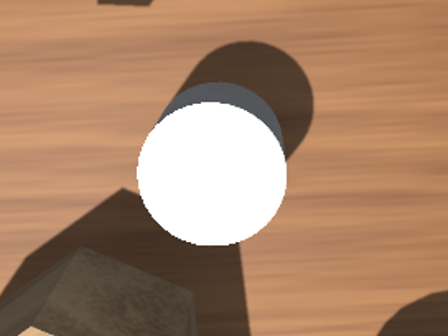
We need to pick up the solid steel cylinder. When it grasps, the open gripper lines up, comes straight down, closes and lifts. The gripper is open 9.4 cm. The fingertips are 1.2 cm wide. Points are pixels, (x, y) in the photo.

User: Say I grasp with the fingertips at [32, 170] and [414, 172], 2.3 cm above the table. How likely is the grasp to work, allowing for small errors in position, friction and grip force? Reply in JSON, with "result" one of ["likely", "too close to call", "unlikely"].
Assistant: {"result": "too close to call"}
